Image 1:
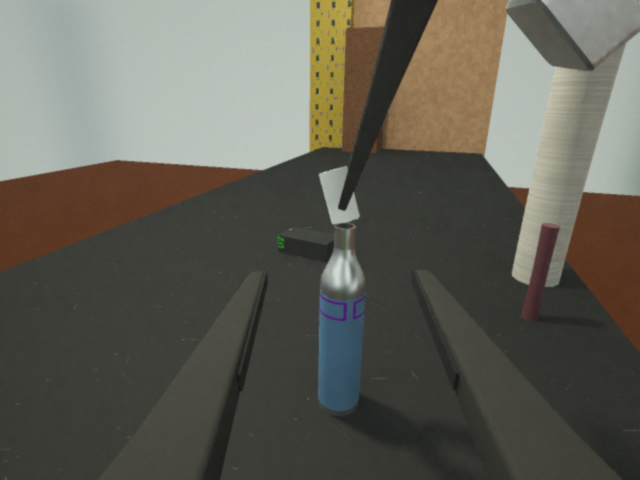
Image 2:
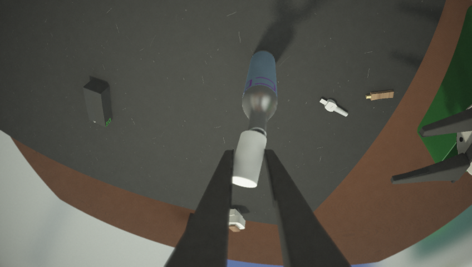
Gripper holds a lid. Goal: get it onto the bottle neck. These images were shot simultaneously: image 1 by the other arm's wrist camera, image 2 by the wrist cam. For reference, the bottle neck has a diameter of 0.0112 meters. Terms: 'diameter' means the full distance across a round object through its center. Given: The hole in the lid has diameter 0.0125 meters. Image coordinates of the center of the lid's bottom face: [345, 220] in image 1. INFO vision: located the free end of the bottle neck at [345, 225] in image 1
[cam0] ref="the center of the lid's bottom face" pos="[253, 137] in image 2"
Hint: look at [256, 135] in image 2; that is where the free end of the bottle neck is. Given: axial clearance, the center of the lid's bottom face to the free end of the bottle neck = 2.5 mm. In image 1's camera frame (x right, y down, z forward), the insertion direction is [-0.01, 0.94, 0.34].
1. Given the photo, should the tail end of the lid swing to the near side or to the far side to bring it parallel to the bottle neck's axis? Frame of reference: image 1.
near side

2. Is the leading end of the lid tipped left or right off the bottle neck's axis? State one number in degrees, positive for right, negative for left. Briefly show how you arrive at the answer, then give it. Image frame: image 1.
Leading end at [345, 220]
20 mm back along its center line: [336, 183]
If it were straight, that would be at [347, 183]
The difference has a component of 11.0 px left
At about 1.92 px/mm, that's 11.0 / 1.92 = 5.7 mm
Its tail end leans asin(5.7 / 20) = 17° that way, so its leading end points right
Answer: 17
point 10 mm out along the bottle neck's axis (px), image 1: [345, 207]
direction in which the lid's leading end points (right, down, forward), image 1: [0.26, 0.95, 0.17]
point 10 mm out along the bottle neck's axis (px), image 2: [255, 147]
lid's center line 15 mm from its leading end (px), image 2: [247, 161]
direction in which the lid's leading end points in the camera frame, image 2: [0.25, -0.84, 0.49]
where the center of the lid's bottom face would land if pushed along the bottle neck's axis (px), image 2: [254, 134]
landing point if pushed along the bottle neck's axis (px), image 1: [345, 224]

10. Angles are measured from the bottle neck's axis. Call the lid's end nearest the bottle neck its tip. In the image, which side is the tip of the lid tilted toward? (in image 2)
Right
